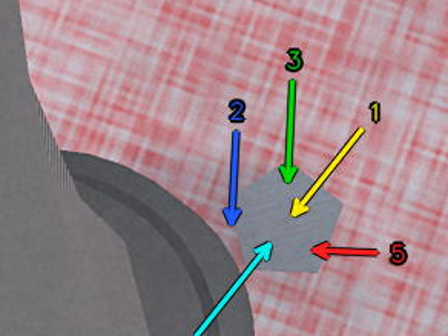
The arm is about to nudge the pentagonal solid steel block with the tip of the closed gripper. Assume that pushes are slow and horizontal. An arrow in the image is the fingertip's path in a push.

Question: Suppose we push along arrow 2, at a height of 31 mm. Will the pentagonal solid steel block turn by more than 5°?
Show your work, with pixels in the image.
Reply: The push goes from (236, 132) to (231, 222).
In the image, it goes mostly down.
The center of mass is at (285, 223).
The push's line passes left of the center of mass.
Pushing down, left of the center of mass, turns it counterclockwise.
Answer: Yes
